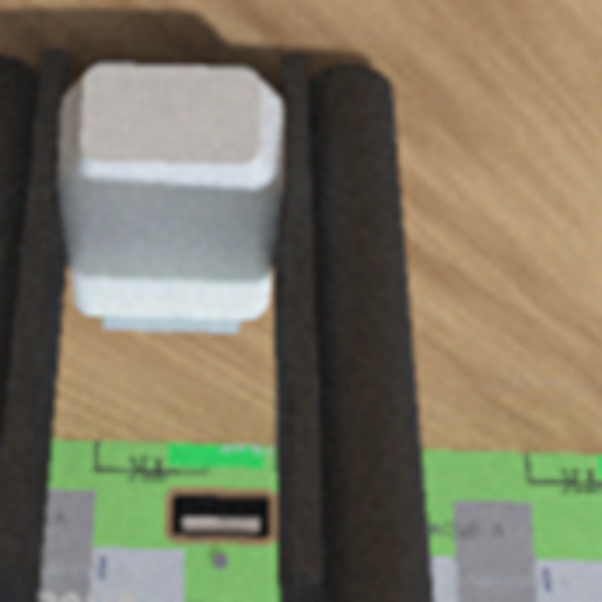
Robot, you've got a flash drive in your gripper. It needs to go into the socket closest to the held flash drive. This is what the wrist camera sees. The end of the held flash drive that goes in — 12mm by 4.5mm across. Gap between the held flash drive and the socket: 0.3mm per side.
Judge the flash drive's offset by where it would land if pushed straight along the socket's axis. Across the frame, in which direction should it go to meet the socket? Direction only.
right
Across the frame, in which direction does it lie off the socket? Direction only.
left
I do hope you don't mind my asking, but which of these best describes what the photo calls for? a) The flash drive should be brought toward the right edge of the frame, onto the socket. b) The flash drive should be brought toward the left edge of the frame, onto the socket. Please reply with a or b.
a
